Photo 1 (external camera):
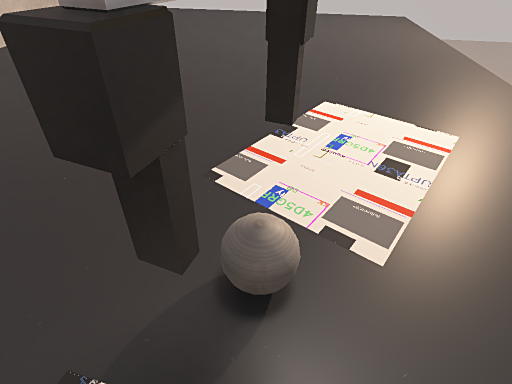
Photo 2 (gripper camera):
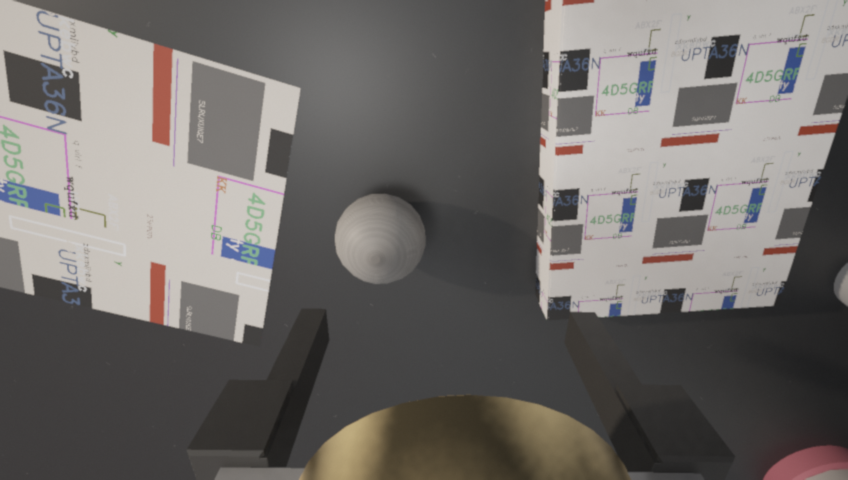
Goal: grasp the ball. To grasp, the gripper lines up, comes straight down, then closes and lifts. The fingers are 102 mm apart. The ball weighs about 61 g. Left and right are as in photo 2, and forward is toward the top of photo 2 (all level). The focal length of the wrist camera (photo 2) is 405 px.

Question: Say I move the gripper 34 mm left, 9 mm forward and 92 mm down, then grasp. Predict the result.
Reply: It's held firmly, and lifts cleanly.

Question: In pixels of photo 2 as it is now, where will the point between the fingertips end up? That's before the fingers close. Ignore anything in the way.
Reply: (386, 224)

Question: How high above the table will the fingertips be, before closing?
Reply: 34 mm
